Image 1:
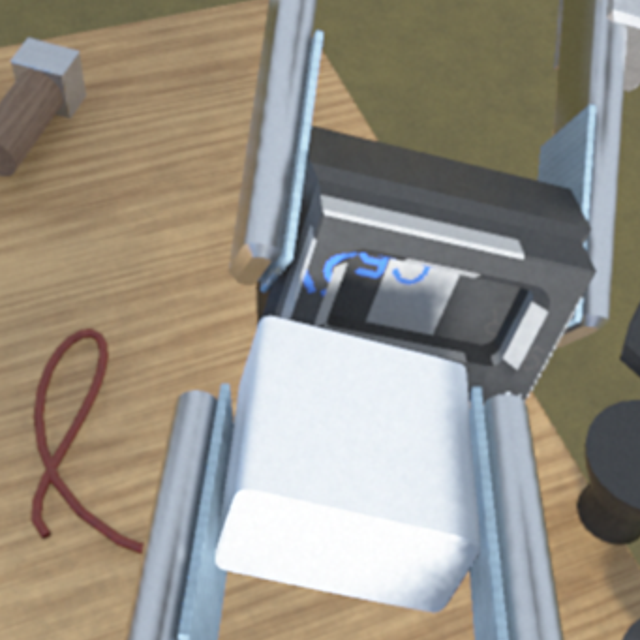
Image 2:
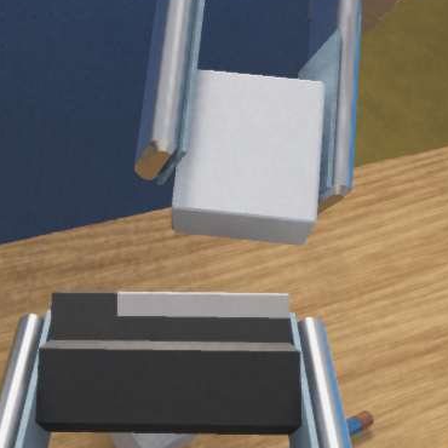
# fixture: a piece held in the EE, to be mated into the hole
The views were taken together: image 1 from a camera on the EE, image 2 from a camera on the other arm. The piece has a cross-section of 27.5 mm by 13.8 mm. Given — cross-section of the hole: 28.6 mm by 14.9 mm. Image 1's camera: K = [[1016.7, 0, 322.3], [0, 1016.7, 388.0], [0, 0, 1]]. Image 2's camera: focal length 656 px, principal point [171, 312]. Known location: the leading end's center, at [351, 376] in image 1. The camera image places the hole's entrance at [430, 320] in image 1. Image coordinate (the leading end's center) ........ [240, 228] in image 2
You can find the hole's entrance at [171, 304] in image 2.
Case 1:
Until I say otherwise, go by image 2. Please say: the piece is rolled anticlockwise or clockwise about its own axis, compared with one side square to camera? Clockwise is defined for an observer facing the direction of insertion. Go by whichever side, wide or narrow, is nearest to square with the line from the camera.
Anticlockwise
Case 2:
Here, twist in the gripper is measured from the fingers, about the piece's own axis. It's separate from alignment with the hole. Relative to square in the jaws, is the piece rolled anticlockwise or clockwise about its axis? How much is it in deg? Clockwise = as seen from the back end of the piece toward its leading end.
17° clockwise
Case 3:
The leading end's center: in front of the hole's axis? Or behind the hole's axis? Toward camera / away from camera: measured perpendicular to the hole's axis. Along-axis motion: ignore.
Behind
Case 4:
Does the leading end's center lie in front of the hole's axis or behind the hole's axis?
Behind
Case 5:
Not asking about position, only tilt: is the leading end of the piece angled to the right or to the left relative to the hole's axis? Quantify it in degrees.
5° left
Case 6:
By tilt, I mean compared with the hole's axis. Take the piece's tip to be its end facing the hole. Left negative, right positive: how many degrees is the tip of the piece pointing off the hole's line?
-5°
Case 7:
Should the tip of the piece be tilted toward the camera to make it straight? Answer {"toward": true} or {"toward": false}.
{"toward": false}
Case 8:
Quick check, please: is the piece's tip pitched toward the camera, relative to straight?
Yes
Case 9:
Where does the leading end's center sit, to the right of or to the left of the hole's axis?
Right
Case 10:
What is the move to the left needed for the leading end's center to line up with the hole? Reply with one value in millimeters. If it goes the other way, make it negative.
13.4
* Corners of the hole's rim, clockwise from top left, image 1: [352, 258], [540, 299], [500, 376], [322, 342]
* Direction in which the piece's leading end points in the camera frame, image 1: [0.04, -0.68, 0.74]
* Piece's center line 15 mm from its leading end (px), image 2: [247, 158]
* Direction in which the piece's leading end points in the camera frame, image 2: [-0.11, 0.97, -0.22]
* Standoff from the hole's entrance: 15.6 mm
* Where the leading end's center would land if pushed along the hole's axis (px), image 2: [240, 306]
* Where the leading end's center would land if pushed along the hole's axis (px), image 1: [341, 307]
